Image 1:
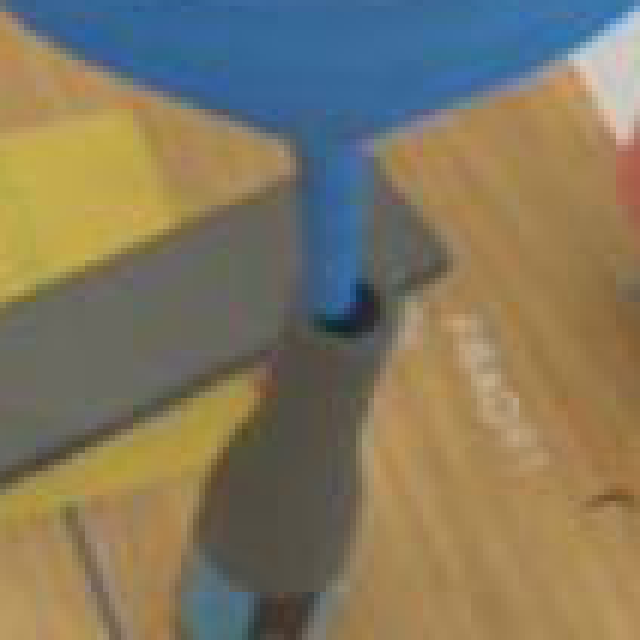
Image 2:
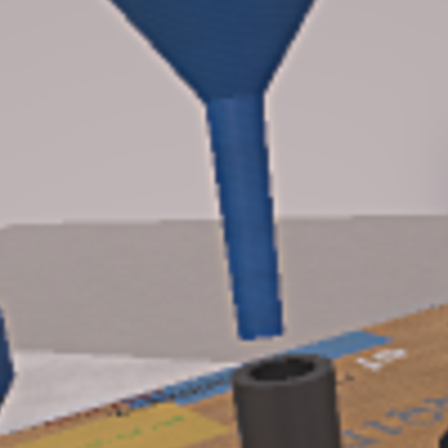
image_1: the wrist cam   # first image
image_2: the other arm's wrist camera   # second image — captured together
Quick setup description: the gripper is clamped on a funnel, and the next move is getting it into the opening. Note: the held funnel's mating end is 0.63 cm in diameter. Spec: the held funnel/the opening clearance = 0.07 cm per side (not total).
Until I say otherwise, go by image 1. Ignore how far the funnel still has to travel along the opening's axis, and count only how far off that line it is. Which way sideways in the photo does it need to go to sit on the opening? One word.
right
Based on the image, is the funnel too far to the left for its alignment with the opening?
Yes
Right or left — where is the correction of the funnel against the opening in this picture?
Right
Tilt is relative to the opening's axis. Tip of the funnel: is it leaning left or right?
Right.
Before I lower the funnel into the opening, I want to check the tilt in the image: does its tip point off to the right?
Yes
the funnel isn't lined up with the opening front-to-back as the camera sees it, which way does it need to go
back, away from the camera
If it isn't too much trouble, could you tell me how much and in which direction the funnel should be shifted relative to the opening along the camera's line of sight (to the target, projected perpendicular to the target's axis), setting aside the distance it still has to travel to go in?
2.1 mm away from the camera
